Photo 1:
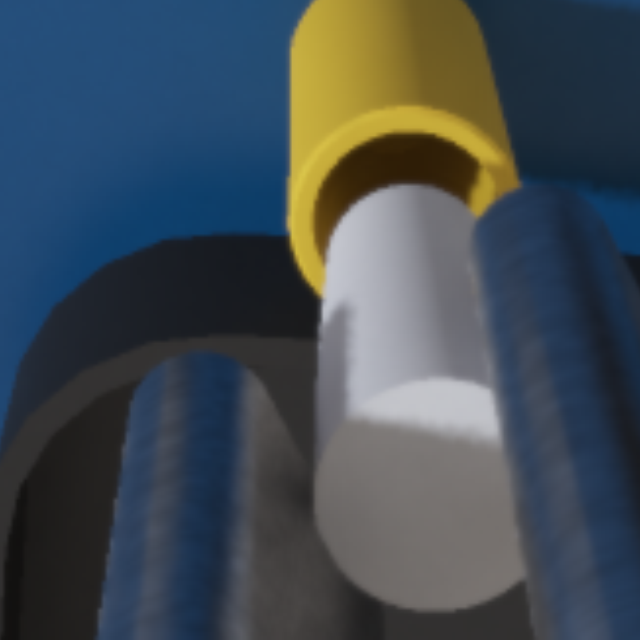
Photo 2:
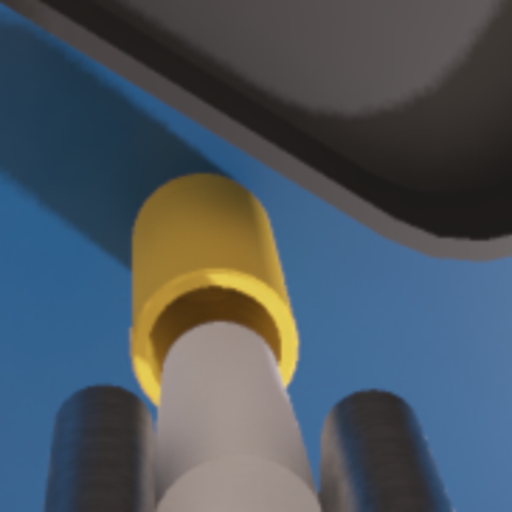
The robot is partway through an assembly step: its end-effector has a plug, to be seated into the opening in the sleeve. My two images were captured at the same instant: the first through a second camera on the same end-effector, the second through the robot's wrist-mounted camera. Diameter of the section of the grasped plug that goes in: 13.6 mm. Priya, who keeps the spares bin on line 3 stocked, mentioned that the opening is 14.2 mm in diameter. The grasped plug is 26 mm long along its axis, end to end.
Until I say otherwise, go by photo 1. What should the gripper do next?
It's lined up and straight, so guide it straight in.
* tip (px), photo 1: (409, 262)
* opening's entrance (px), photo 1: (407, 221)
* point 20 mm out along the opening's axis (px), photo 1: (426, 379)
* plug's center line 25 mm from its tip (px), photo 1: (436, 488)
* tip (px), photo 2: (220, 377)
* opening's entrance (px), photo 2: (214, 349)
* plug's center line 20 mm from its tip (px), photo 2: (233, 496)
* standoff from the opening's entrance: 6 mm
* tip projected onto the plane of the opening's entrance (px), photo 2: (216, 349)
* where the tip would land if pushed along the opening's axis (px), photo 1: (404, 223)
